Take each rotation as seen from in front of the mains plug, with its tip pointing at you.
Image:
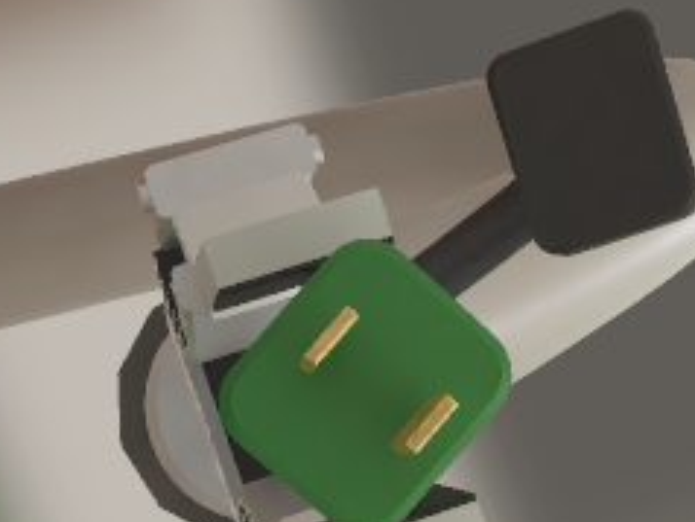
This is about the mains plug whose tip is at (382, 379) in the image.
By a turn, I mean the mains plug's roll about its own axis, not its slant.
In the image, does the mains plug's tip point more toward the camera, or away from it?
Toward
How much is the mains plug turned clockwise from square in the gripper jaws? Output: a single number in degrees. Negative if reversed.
-31
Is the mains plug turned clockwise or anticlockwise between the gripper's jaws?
Anticlockwise
